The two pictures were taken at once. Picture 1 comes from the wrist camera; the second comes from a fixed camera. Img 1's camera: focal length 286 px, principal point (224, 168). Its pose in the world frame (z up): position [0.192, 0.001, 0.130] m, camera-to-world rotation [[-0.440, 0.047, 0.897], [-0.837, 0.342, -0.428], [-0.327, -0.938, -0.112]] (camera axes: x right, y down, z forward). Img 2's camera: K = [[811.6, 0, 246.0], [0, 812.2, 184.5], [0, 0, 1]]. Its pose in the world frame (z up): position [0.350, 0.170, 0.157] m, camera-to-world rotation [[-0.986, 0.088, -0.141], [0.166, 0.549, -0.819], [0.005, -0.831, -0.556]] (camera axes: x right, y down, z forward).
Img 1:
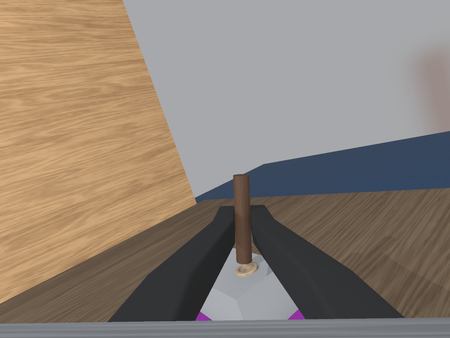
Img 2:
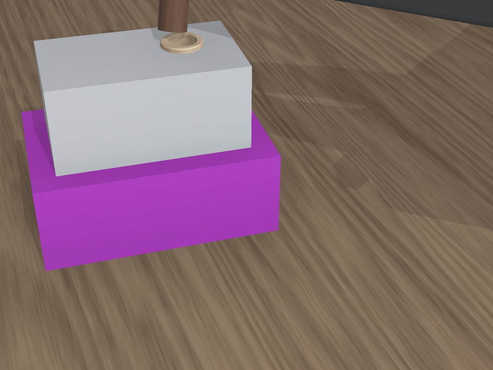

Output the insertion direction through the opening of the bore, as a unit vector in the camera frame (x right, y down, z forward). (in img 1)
[0.33, 0.94, 0.11]
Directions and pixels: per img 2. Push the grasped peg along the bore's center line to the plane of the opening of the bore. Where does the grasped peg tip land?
(172, 38)
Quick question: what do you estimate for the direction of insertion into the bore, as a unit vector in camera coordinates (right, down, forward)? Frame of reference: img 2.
[0.00, 0.83, 0.56]
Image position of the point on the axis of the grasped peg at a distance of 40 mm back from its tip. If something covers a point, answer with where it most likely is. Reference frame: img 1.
(241, 190)
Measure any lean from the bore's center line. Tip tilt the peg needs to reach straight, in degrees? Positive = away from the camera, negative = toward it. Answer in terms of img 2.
+15°
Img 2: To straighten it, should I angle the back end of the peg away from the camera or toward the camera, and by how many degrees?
Toward the camera, 15 degrees
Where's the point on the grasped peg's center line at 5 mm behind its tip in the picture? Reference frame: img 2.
(173, 13)
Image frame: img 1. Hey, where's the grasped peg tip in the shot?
(244, 260)
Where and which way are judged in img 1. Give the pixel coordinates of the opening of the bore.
(246, 267)
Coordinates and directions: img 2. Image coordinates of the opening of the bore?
(181, 40)
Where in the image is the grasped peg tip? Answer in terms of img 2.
(172, 30)
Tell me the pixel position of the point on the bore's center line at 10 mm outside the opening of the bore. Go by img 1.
(240, 251)
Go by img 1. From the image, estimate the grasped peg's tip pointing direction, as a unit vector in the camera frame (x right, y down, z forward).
[0.04, 0.99, 0.11]
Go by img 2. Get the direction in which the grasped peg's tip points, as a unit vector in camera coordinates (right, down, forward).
[-0.09, 0.95, 0.30]
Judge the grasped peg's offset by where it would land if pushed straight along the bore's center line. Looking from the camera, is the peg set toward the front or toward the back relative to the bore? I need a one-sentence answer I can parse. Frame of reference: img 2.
It is set toward the back.
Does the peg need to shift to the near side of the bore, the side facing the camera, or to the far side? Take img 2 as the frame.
near
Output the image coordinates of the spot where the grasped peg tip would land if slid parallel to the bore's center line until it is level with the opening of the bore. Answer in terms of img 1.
(245, 265)
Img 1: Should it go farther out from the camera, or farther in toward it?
Farther in toward the camera, 3.0 mm.
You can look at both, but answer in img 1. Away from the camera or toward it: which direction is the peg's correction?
Toward the camera.
